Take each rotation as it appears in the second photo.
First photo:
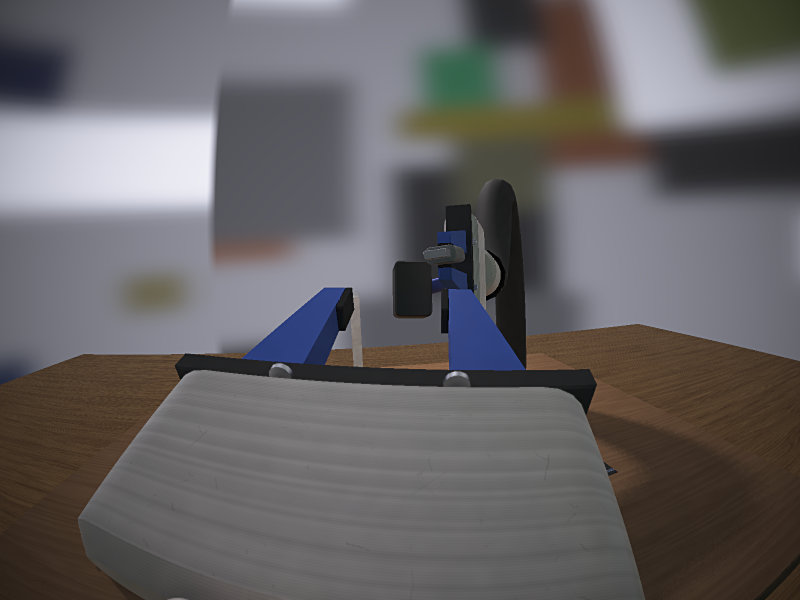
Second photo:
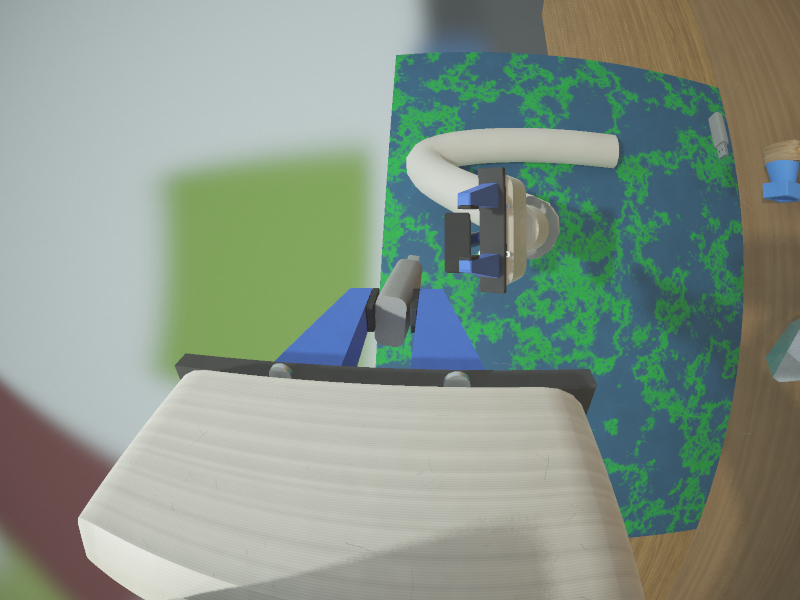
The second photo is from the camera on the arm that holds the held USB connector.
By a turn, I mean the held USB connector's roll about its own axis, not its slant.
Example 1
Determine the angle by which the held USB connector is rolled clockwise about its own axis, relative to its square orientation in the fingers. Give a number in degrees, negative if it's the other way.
+6
